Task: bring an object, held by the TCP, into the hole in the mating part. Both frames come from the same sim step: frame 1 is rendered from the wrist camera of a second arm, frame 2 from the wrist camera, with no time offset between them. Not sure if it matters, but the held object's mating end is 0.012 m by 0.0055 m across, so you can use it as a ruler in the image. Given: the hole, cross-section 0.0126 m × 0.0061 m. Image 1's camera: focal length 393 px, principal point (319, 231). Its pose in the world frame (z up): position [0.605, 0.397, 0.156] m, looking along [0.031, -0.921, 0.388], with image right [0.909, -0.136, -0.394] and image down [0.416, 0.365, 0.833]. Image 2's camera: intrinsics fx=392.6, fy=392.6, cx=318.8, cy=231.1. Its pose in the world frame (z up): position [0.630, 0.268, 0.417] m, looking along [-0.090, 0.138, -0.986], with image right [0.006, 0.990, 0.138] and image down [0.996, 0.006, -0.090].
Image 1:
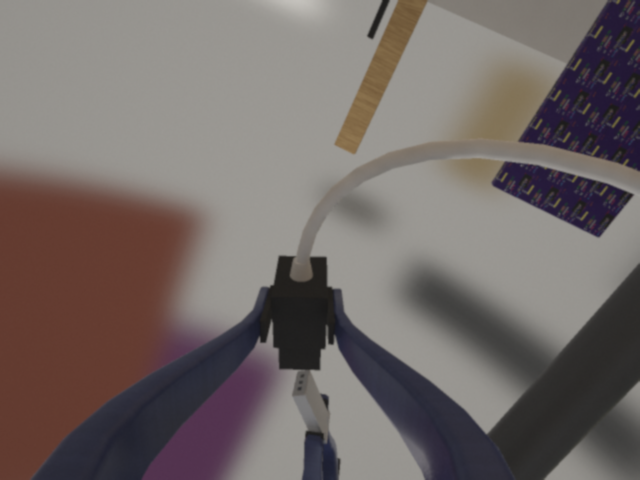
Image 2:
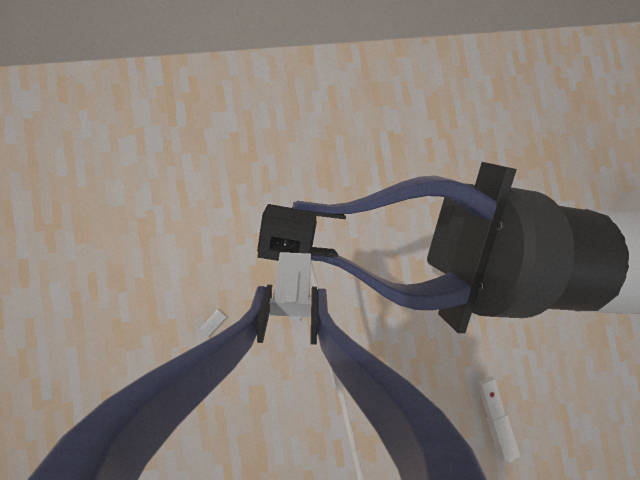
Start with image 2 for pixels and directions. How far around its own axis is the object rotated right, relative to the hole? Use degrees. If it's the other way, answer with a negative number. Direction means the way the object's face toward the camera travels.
-7
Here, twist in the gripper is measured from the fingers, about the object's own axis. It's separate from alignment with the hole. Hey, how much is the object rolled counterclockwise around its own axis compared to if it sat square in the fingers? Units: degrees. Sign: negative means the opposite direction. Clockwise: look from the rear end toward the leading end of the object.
0
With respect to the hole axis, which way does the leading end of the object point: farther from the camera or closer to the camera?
Closer
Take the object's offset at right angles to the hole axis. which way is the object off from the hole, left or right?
right
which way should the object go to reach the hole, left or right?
left
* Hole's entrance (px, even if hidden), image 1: (301, 348)
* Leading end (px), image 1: (300, 382)
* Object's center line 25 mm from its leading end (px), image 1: (320, 424)
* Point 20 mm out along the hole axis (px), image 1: (300, 385)
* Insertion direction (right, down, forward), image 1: [0.03, -0.88, -0.48]
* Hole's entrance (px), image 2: (284, 245)
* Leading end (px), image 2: (295, 258)
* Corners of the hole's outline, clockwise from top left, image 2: (270, 236), (300, 241), (298, 254), (268, 250)
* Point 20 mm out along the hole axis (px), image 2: (280, 262)
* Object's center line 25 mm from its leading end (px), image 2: (290, 304)
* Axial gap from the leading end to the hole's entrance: 12 mm
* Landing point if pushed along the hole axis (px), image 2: (296, 248)
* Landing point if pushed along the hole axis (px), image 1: (301, 358)
